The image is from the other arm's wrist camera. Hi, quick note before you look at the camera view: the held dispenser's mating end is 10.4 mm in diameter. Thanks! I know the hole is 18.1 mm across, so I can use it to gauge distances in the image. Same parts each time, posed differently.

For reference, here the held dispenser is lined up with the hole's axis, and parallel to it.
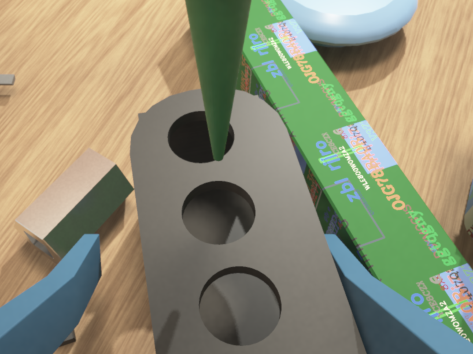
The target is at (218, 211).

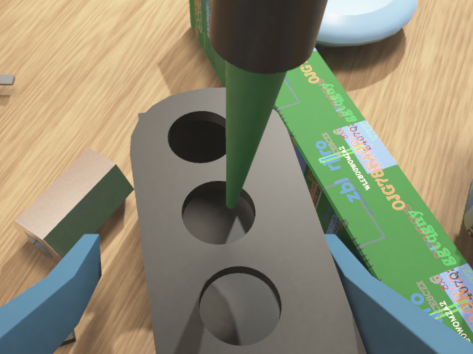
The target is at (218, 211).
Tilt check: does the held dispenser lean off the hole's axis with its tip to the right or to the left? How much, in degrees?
left, 5°

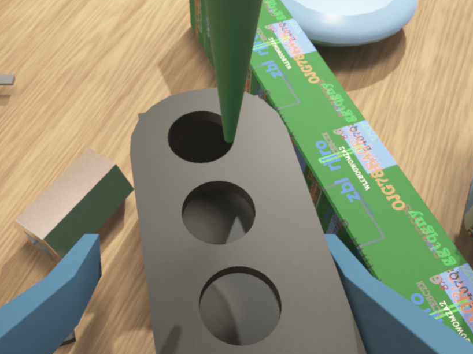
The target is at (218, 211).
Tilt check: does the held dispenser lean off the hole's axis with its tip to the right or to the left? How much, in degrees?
0°

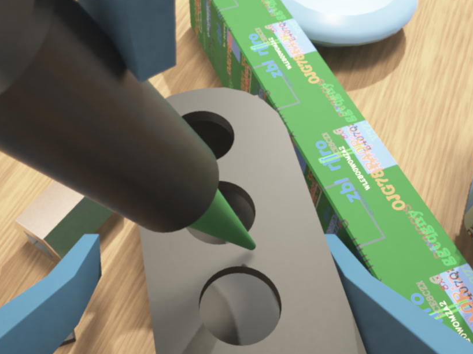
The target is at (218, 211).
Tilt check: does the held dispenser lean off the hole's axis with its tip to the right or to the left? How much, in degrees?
right, 19°

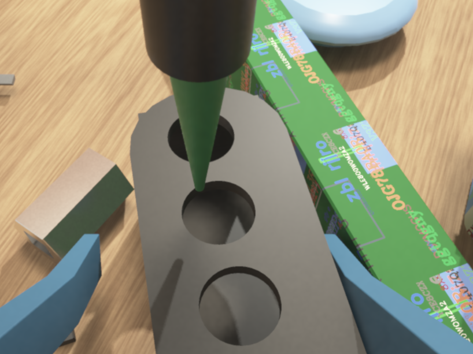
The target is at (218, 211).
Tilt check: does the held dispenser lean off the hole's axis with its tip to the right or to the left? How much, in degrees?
left, 2°

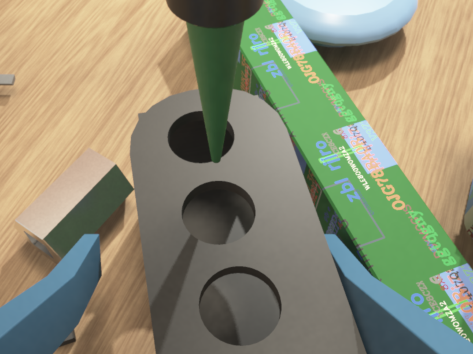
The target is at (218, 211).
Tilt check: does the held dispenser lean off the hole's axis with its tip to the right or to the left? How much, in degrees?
0°

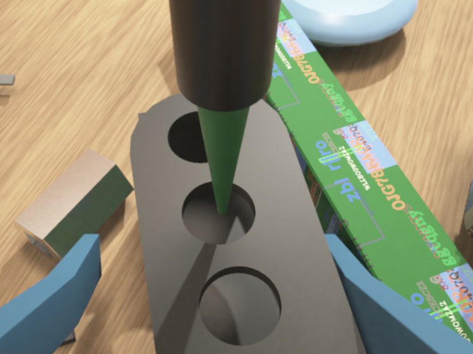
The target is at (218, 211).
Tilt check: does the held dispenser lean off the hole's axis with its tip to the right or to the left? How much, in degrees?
0°

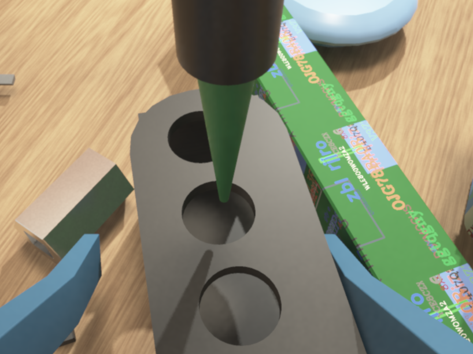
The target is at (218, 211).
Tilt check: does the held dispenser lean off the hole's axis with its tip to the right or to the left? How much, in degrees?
0°
